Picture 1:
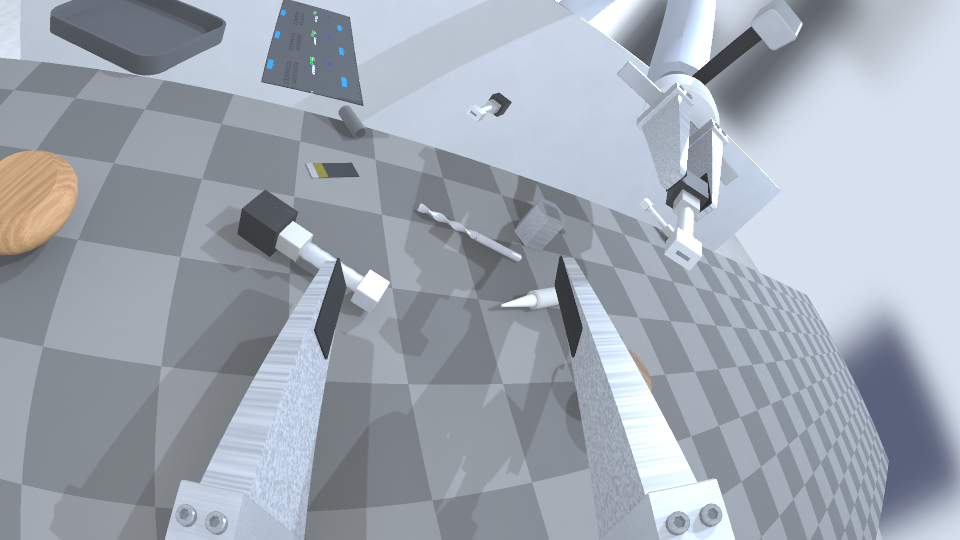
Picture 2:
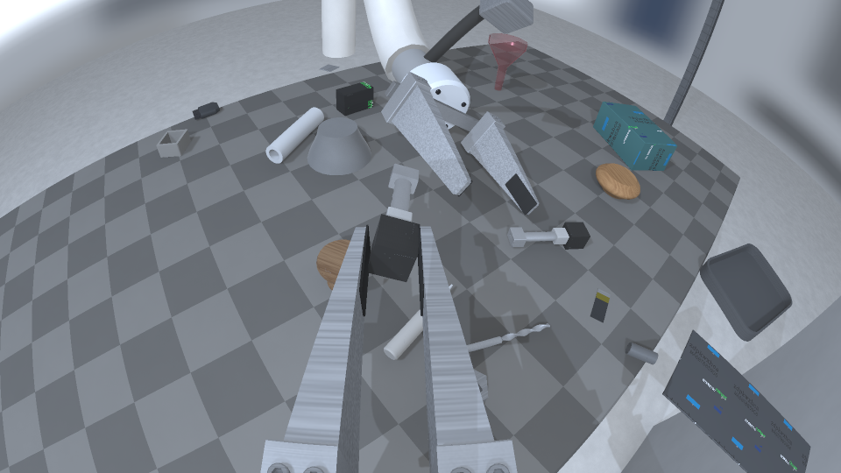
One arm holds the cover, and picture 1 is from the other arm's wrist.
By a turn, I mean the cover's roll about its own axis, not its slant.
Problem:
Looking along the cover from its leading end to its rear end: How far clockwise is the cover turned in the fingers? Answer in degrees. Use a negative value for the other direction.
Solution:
-16.0
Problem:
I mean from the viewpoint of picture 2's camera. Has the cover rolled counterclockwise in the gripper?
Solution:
No
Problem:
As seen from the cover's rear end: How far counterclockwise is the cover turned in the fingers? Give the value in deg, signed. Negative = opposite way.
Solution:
-16.0
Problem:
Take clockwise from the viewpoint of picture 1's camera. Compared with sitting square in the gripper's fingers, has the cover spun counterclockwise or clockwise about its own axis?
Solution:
Counterclockwise
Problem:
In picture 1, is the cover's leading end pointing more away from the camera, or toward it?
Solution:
Toward
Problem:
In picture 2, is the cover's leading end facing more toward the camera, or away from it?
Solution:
Away
